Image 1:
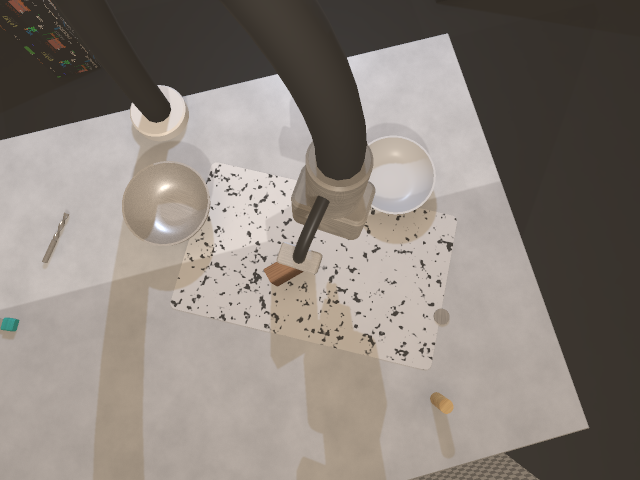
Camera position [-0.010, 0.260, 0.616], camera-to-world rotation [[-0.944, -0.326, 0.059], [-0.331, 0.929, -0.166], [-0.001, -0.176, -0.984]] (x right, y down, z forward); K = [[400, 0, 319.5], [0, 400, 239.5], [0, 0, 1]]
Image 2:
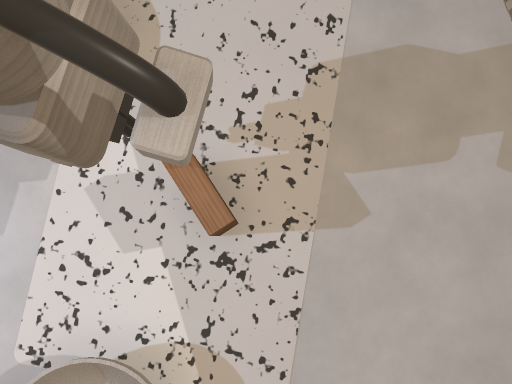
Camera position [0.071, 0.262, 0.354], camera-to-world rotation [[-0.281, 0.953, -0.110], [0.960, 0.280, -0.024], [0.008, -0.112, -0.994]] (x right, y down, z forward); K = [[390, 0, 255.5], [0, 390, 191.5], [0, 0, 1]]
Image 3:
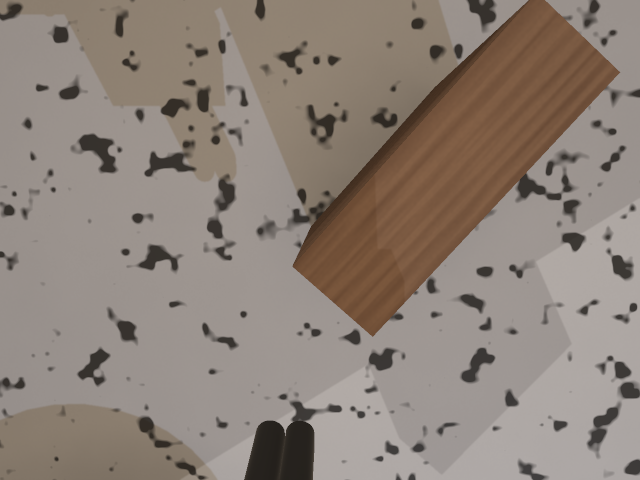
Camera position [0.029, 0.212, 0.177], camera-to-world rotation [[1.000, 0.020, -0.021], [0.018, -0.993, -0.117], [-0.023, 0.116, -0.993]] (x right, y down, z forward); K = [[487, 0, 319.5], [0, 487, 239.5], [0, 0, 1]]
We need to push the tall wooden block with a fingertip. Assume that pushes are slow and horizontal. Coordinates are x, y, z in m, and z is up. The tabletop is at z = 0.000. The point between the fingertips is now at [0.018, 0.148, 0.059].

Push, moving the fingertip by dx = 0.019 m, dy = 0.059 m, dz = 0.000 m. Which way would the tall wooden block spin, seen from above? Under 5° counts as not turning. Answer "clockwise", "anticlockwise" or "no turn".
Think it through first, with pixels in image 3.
The push goes from [285, 435] to [365, 206].
In image 3, it goes mostly up.
The center of mass is at [412, 175]. Projected to the push's height, it's at [423, 174].
The push's line passes left of the center of mass.
Pushing up, left of the center of mass, turns it clockwise.
Answer: clockwise
